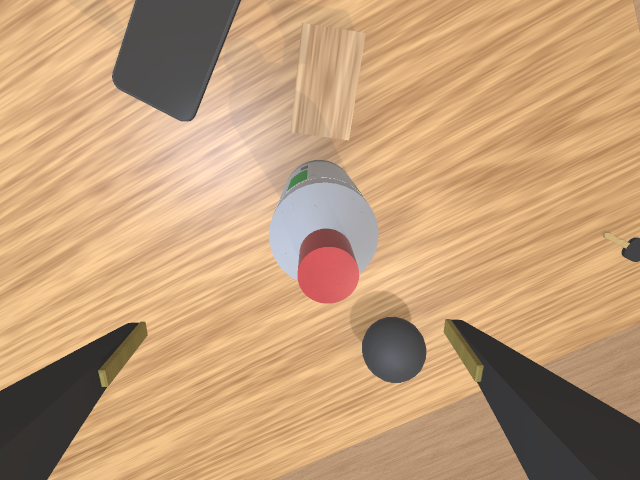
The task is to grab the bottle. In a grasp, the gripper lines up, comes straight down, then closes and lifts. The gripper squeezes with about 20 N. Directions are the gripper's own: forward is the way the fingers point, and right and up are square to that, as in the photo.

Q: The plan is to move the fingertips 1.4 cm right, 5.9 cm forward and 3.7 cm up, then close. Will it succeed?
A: No
